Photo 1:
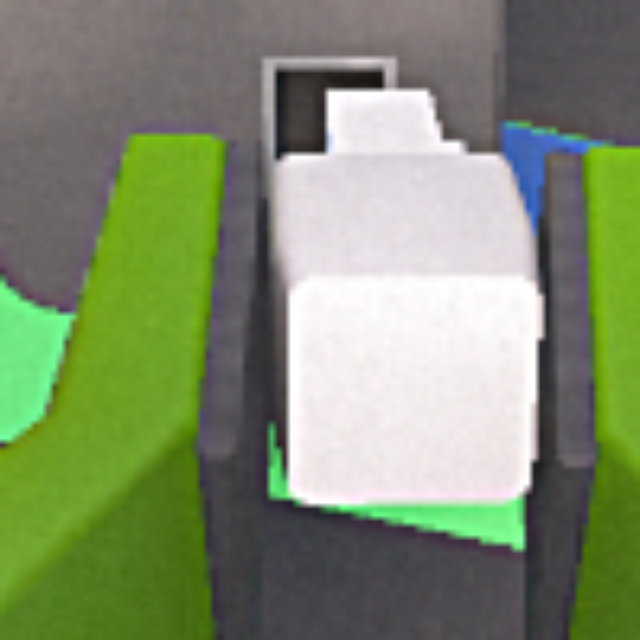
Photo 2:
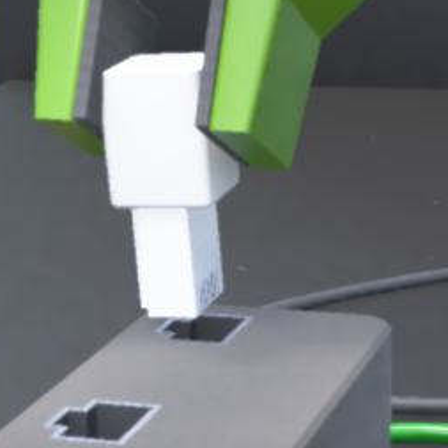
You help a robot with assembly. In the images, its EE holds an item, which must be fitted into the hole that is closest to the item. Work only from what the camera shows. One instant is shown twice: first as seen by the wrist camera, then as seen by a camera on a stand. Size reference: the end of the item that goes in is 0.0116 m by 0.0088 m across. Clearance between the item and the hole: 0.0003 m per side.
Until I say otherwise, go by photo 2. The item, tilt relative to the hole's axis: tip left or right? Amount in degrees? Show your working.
Tip at (186, 304)
30 mm back along its center line: (165, 82)
If it were straight, that would be at (181, 80)
The difference has a component of 15.7 px left
At about 7.73 px/mm, that's 15.7 / 7.73 = 2.0 mm
Its tail end leans asin(2.0 / 30) = 4° that way, so its tip points right
So: 4° right
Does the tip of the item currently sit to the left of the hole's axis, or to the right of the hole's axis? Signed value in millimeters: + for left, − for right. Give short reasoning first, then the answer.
Tip at (186, 304), hole at (208, 328)
Gap along the axis ≈ 3.1 mm
Pushed straight in, it lands at (187, 327)
Its miss has a component of 21.0 px left
Scale that way ≈ 7.42 px/mm
Offset = 21.0 / 7.42 = 2.8 mm
So: 2.8
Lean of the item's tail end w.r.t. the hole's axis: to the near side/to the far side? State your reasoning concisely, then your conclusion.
If it were straight, the item would be seen about 75° from end-on
It's seen about 73° from end-on
Its tail end leans 75 - 73 = 2° to the near side, so its tip points to the far side
So: near side
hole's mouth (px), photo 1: (330, 154)
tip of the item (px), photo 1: (376, 174)
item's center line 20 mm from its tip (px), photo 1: (396, 295)
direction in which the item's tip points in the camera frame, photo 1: [-0.09, -0.38, 0.92]
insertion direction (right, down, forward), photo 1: [-0.04, -0.43, 0.90]
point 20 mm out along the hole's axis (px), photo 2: (205, 181)
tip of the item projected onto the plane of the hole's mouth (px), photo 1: (375, 155)
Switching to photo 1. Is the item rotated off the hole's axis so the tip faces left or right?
left
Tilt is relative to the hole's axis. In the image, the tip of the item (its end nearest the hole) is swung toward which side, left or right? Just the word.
left
